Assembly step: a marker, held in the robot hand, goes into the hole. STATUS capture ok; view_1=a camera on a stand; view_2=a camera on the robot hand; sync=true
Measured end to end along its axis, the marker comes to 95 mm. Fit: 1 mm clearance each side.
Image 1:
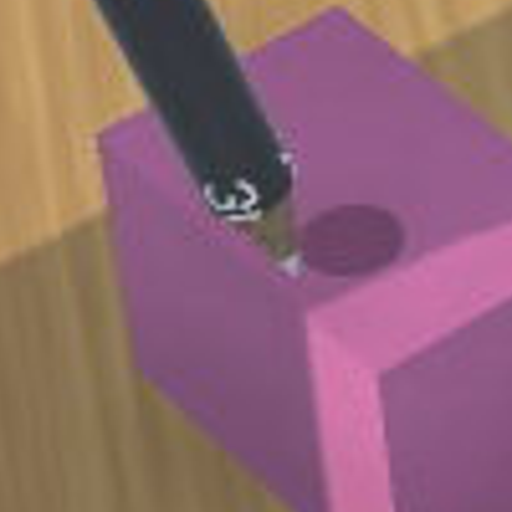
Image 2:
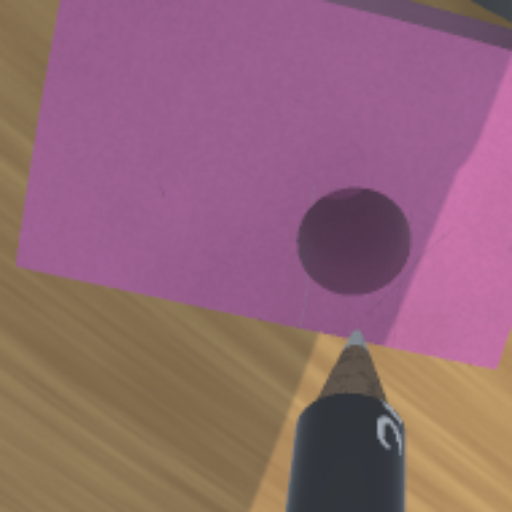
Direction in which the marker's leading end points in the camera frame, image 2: [0.05, -0.59, 0.81]
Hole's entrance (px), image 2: [354, 242]
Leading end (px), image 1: [295, 271]
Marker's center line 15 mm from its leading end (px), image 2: [351, 411]
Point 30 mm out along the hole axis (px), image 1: [329, 72]
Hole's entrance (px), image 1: [351, 240]
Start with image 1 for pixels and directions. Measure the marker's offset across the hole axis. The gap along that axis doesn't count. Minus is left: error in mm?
-8.1 mm
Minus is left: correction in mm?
8.1 mm
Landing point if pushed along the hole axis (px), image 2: [355, 324]
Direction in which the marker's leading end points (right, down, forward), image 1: [0.27, 0.66, 0.70]
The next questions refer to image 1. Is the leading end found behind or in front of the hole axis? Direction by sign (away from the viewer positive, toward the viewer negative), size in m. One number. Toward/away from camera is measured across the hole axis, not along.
-0.0084
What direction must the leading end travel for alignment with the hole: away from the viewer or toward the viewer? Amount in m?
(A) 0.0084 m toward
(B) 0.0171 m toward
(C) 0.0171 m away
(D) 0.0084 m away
D
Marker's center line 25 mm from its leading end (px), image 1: [232, 153]
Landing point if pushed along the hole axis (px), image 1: [298, 288]
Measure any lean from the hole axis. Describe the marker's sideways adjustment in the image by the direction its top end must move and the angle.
Right, 13.9°
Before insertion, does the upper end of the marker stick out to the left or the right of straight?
left
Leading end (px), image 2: [356, 333]
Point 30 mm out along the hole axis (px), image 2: [373, 339]
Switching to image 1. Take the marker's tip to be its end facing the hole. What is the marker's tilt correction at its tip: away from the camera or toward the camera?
The tip needs 5.7° toward the camera.
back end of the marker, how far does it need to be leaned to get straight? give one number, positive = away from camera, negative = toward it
+5.7°
